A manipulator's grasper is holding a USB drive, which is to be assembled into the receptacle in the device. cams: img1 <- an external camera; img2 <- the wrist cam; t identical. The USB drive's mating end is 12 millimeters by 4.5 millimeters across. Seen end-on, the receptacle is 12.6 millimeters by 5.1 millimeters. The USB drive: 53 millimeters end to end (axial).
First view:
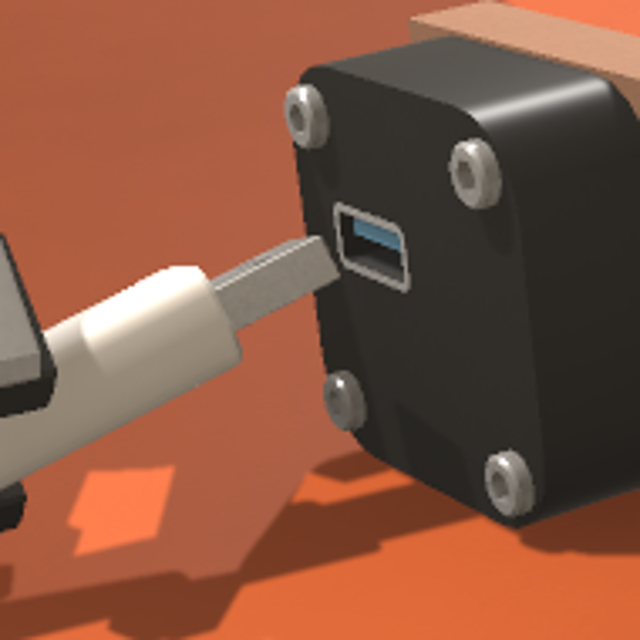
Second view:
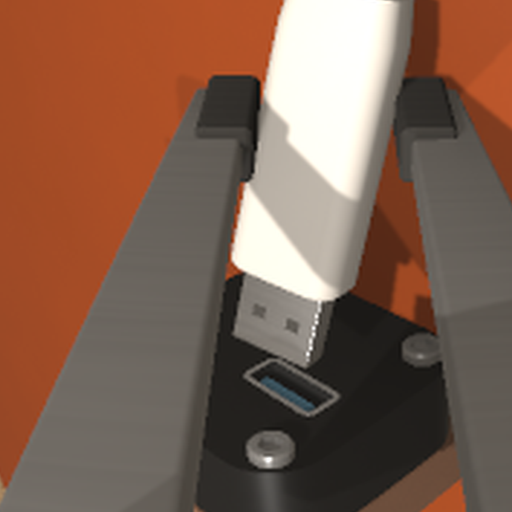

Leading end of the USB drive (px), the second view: (276, 347)
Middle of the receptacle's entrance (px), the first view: (371, 246)
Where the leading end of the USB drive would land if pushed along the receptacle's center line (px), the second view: (280, 384)

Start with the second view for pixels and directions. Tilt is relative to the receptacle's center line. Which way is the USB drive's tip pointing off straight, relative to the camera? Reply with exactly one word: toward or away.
toward

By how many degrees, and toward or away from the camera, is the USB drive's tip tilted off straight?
5 degrees, toward the camera.
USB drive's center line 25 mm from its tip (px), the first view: (86, 376)

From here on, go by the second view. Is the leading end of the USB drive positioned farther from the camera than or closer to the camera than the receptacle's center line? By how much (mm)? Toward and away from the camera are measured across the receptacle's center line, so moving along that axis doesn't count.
Farther, 0.5 mm
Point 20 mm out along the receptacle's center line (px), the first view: (187, 295)
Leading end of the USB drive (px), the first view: (315, 257)
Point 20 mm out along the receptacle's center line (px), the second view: (280, 271)

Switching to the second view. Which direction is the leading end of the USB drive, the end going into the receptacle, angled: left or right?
left

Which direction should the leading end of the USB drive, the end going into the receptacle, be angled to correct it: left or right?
right
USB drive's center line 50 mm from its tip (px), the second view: (350, 5)
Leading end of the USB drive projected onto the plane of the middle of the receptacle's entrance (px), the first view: (377, 241)

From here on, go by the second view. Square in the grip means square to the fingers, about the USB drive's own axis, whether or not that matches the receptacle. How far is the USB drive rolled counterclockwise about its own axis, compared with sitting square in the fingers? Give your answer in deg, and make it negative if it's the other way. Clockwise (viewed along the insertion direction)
-27
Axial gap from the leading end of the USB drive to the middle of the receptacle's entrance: 6.9 mm

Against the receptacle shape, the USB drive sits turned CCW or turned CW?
CCW

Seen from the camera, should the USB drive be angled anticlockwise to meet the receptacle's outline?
No
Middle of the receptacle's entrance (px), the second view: (290, 386)
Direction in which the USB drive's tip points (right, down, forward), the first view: [0.83, -0.48, 0.28]
